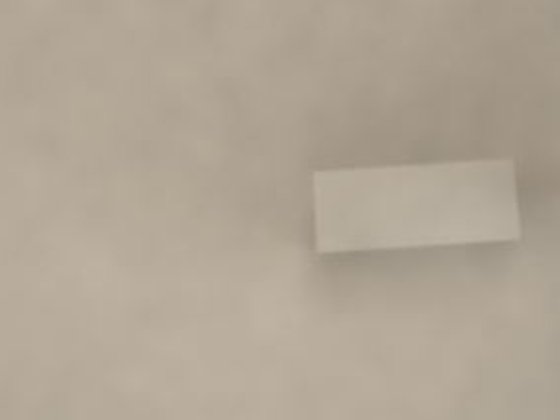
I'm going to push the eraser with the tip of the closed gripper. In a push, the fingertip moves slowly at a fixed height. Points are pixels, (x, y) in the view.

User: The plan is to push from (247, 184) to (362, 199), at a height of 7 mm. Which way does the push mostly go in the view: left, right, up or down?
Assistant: right

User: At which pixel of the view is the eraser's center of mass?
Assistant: (415, 206)

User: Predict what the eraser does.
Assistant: It slides along with almost no turn.
